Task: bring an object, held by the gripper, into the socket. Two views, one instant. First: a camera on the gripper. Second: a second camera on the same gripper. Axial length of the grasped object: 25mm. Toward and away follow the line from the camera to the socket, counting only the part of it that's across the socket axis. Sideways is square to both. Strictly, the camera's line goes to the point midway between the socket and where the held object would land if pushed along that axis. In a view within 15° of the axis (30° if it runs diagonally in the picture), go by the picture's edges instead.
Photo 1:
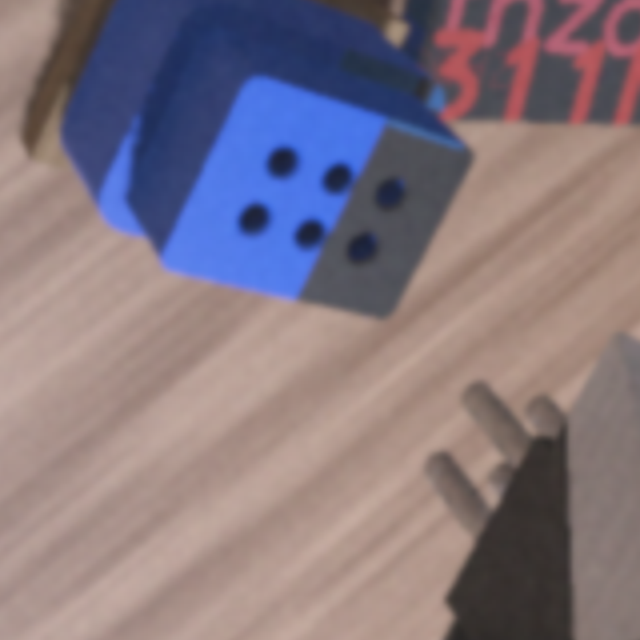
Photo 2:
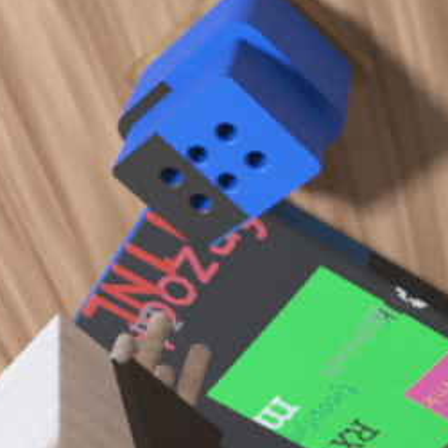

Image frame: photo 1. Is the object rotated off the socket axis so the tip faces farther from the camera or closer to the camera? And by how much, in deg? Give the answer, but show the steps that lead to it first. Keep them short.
If it were straight, the object would be seen about 48° from end-on
It's seen about 48° from end-on
Its back end leans 48 - 48 = 0°
Final answer: 0°
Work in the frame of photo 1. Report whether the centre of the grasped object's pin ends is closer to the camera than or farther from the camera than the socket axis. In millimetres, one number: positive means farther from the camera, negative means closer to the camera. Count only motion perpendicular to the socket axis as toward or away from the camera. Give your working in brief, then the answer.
Photo 1: tip at (519, 441), socket at (325, 206)
Photo 2: tip at (146, 356), socket at (213, 169)
Let g be the gap along the axis, d the offset away from photo 1's camera, and s the offset to the right in photo 1
s ≈ 0.0 mm
In photo 1 it looks 19.0 mm out along the axis: 0.59 g + 0.81 d = 19.0
In photo 2 it looks 0.0 mm across the axis (right is positive): -0.84 d + 0.54 s = 0.0
Solving: g = 32.2 mm, d = 0.0 mm
Final answer: 0.0
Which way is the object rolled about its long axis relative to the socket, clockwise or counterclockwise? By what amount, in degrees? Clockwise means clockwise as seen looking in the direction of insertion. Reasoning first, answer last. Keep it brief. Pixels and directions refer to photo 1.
Across its tip, its midline runs from (495, 483) to (543, 398)
Matched to the socket, that would run from (495, 483) to (543, 398)
So it's rolled about 0°
Final answer: 0°
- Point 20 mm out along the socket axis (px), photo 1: (435, 340)
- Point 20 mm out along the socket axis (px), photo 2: (175, 276)
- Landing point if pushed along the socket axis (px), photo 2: (213, 169)
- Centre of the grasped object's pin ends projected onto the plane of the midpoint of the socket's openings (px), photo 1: (325, 206)
